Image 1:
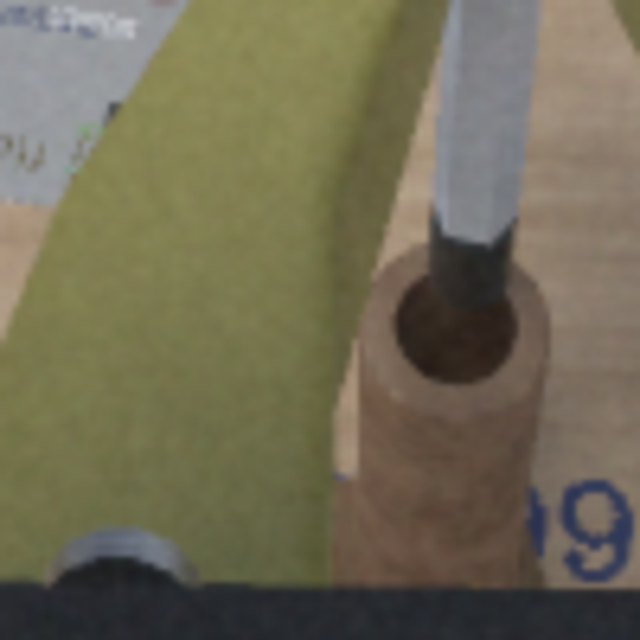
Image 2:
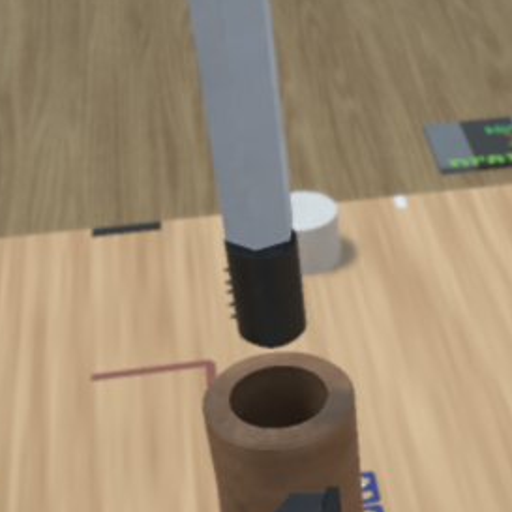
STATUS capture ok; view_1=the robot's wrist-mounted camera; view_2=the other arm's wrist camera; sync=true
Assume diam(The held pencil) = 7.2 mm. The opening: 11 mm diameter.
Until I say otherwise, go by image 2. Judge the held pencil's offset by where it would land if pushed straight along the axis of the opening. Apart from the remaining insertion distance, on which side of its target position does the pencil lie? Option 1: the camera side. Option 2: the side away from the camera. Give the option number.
1
